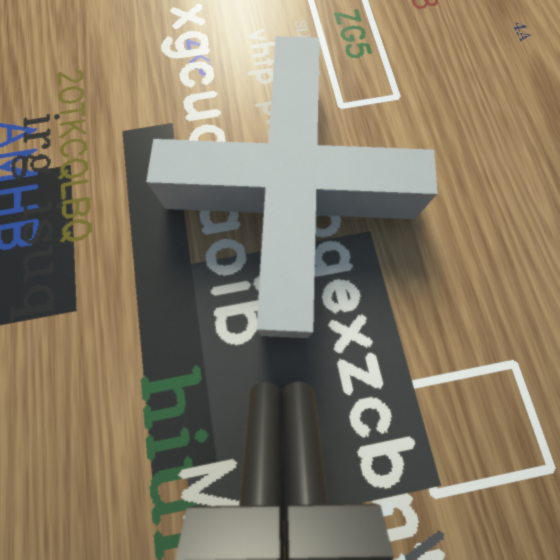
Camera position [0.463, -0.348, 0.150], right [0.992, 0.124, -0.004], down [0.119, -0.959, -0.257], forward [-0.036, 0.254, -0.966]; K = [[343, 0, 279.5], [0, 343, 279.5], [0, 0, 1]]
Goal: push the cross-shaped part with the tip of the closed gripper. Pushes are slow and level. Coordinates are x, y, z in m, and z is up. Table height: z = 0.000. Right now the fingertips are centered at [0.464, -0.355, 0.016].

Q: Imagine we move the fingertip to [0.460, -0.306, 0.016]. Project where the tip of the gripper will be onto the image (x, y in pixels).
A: [287, 267]

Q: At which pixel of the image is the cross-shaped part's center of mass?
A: [291, 181]

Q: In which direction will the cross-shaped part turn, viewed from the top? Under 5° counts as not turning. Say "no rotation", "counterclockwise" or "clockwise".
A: no rotation
